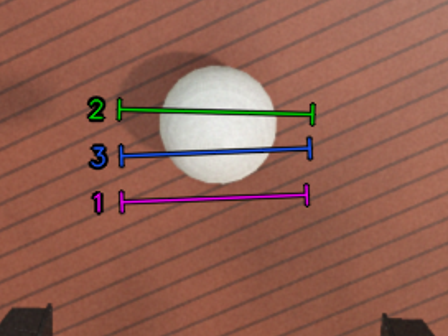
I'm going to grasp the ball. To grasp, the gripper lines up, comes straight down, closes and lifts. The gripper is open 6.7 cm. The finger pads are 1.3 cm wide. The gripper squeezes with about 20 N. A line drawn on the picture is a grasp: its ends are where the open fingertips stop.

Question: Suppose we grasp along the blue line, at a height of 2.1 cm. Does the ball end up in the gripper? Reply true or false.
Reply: true
